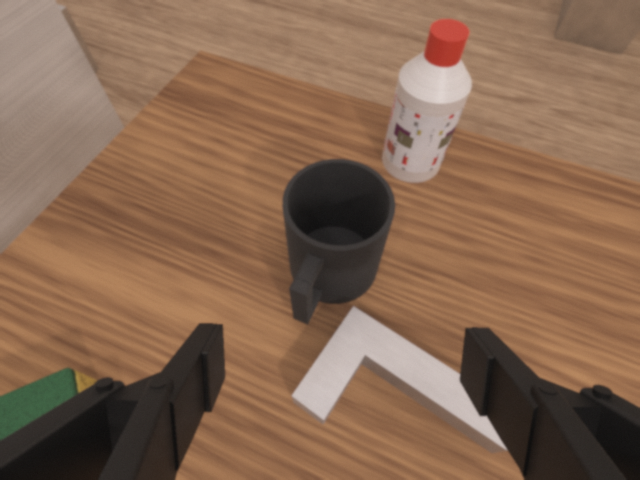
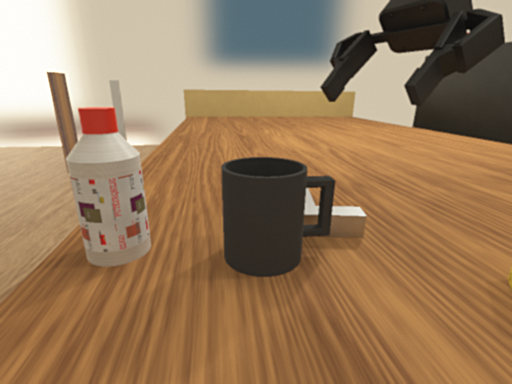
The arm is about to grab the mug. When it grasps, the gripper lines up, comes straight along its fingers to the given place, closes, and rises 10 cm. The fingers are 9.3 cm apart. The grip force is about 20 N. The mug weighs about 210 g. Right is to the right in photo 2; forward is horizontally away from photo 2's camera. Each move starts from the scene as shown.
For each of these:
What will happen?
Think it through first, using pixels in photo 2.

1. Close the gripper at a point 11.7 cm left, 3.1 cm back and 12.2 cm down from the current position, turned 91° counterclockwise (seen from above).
Open fingertips: [206, 227] and [282, 208]
Their height above the table: 2.7 cm
Way in: clear.
The fingers overlap it by 1.9 cm from their tips.
They meet a corner or a slope.
That's too steep for friction to hold.
Answer: It slips out as the fingers close.

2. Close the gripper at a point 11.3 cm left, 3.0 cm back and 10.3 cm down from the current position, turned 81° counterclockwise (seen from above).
Open fingertips: [207, 204] and [291, 193]
Their height above the table: 4.7 cm
Way in: clear.
The fingers overlap it by 2.1 cm from their tips.
They meet a corner or a slope.
That's too steep for friction to hold.
Answer: It slips out as the fingers close.

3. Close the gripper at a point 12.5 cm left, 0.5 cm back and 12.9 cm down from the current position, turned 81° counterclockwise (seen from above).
Open fingertips: [201, 219] and [278, 207]
Their height above the table: 2.0 cm
Way in: clear.
Between the pads: nothing. They close 1.8 cm short of it.
Answer: The fingers miss it, and close on air.

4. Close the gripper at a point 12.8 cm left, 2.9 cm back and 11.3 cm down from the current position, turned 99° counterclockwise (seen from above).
Open fingertips: [198, 220] and [269, 198]
Their height above the table: 3.6 cm
Way in: a finger hits the bottle at [133, 150].
Answer: A finger hits the bottle on the way in.

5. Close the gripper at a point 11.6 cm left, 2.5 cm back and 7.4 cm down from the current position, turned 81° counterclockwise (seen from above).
Open fingertips: [203, 175] and [289, 167]
Their height above the table: 7.5 cm
Way in: clear.
The fingers overlap it by 1.0 cm from their tips.
They meet a corner or a slope.
That's too steep for friction to hold.
Answer: It slips out as the fingers close.

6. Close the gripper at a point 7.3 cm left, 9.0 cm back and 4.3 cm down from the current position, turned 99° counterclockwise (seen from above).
Open fingertips: [257, 163] and [338, 147]
Their height above the table: 10.6 cm
Way in: clear.
Between the pads: nothing. They close 1.2 cm to the side of it.
Answer: The fingers miss it, and close on air.
